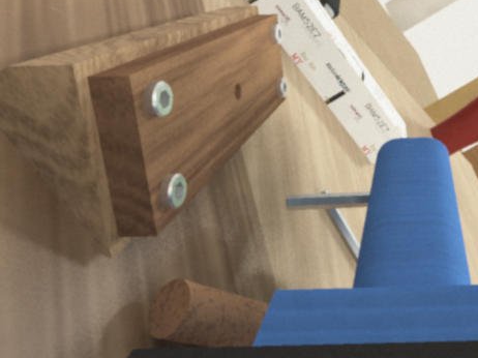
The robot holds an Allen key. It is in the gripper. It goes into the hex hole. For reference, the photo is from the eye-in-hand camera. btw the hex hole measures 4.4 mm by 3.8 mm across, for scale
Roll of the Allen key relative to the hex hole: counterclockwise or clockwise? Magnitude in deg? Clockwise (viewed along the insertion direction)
Unclear from this view: somewhere between 17 deg clockwise and 14 deg counterclockwise. I'd look again from closer, or from another side.

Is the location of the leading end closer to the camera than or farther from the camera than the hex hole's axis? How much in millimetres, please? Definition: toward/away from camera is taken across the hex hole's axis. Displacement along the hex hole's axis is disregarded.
Farther, 10 mm

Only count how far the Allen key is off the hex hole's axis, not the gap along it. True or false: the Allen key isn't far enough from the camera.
False

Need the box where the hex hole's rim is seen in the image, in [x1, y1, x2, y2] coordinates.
[235, 83, 241, 100]

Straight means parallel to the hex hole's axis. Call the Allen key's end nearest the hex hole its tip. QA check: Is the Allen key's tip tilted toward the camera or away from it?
The tip is tilted 8° toward the camera.

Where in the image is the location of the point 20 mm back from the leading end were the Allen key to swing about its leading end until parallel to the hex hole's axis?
(364, 201)

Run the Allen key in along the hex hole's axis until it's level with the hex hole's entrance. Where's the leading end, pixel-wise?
(250, 203)

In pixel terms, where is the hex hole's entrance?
(238, 92)

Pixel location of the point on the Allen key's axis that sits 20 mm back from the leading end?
(364, 199)

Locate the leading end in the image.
(286, 202)

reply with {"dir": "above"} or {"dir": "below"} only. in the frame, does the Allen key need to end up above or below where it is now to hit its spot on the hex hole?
{"dir": "above"}

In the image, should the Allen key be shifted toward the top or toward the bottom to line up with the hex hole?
Toward the top
